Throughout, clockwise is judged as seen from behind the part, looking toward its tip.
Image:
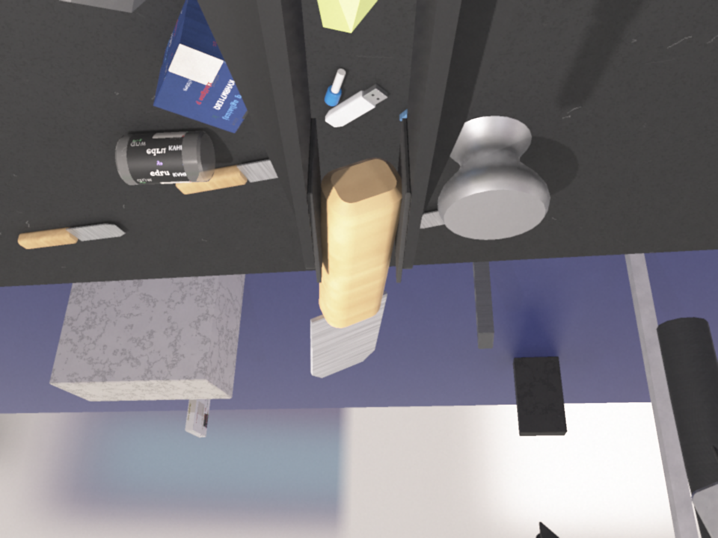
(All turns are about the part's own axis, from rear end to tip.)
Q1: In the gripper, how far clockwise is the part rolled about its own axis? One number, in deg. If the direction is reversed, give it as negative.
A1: -24.6
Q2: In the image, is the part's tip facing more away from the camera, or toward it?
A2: Away
